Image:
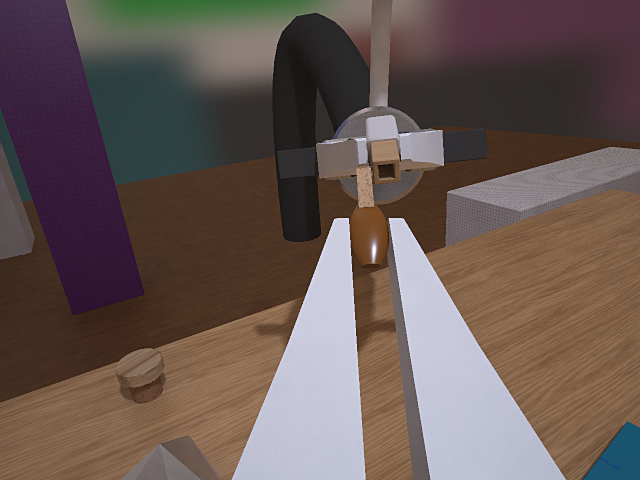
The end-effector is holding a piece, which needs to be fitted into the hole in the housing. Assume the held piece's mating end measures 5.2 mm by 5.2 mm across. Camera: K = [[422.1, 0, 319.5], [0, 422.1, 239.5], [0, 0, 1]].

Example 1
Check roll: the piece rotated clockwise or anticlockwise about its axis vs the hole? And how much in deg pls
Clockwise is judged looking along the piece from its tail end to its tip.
Clockwise, 2°
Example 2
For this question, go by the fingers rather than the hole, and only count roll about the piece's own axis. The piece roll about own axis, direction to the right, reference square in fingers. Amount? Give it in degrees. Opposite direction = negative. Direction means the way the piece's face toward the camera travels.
-6
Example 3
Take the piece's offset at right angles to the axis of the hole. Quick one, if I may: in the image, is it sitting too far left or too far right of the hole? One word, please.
left
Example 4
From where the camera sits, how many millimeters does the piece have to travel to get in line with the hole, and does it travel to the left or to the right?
8.3 mm, to the right
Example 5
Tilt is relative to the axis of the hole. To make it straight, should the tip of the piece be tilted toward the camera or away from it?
The tip should be tilted 19° away from the camera.
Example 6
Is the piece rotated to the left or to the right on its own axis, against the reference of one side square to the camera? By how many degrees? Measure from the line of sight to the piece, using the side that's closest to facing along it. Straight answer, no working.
Right, 2°
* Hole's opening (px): [386, 172]
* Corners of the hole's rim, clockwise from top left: [378, 165], [394, 163], [395, 178], [379, 179]
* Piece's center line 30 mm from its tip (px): [368, 240]
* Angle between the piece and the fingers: 6°
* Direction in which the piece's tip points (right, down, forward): [0.00, -0.82, 0.57]
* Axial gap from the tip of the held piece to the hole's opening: 1.0 mm
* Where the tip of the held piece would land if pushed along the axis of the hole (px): [363, 171]
